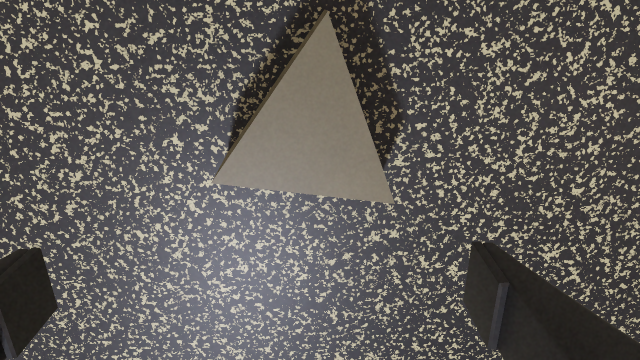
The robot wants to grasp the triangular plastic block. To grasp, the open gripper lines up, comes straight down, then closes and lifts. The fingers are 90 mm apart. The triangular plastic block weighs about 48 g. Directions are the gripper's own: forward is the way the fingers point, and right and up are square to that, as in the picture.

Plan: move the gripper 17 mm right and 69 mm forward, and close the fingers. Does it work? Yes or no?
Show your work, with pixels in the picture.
Open fingertips: (204, 164) and (452, 161)
Their height above the table: 15 mm
Way in: clear.
The fingers overlap it by 14 mm from their tips.
Width at the pads: 62 mm
Once gripped, the pads press on it head-on.
Weight: about 48 g
Center of mass: (311, 126), 15 mm horizontally from the middle of where it's gripped
The pads can hold that.
Answer: Yes
